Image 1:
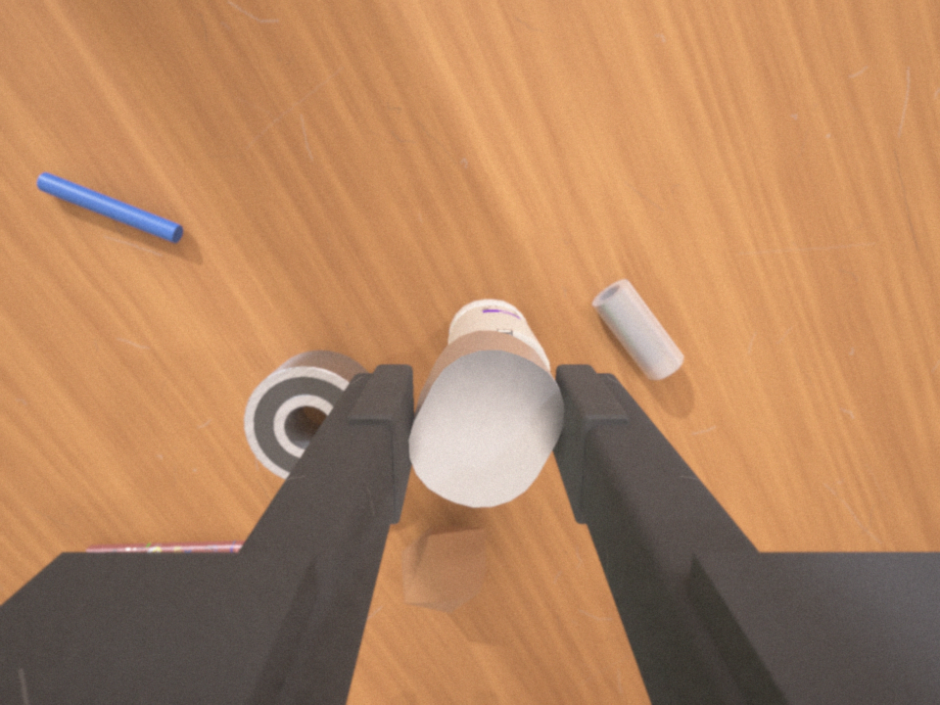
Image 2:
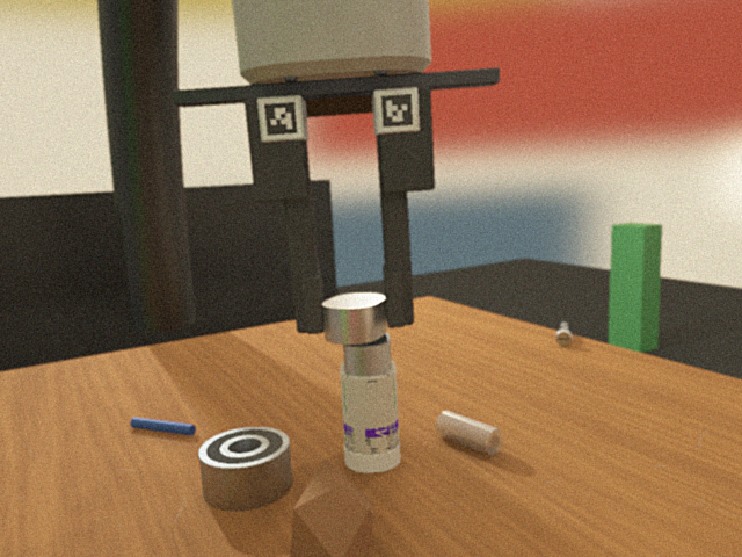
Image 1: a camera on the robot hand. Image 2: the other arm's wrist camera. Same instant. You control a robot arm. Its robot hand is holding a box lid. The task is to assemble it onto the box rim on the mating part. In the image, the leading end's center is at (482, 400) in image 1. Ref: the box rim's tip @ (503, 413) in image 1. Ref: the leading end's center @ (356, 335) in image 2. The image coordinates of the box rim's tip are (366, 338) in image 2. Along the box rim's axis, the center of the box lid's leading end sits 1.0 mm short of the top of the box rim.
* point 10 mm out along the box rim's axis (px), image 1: (507, 432)
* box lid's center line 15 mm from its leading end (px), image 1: (486, 430)
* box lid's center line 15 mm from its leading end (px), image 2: (354, 302)
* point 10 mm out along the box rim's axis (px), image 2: (365, 316)
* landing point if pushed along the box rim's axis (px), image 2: (356, 337)
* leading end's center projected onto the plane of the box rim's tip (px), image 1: (482, 399)
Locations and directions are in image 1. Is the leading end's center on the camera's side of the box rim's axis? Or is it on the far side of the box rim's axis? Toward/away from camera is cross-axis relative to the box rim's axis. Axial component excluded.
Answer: camera's side
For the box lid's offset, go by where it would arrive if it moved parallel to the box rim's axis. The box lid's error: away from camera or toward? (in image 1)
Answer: Toward the camera.
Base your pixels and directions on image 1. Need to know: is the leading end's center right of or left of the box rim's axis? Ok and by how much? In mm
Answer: left, 4 mm
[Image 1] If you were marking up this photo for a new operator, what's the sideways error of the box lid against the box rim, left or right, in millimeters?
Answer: Left, 4 mm
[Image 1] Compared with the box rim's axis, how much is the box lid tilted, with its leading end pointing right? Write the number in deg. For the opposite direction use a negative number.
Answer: 0.0
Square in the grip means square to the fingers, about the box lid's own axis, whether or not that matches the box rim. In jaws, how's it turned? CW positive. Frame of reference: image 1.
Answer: +26.0°
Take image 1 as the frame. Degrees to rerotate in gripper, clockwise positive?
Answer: -26.0°
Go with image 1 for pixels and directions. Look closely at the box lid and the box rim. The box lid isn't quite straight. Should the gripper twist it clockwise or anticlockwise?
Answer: anticlockwise
